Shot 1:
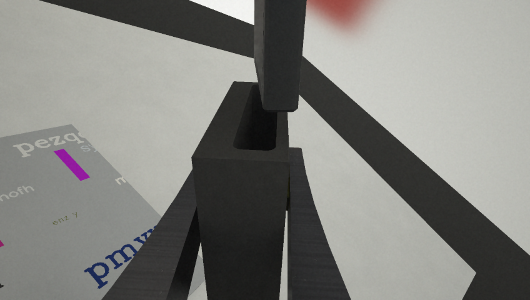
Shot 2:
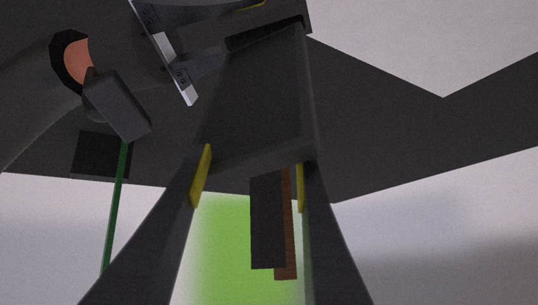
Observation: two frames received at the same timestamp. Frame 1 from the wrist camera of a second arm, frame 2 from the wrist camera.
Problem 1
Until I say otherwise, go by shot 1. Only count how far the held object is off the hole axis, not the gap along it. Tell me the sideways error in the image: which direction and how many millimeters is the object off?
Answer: Right, 3.3 mm
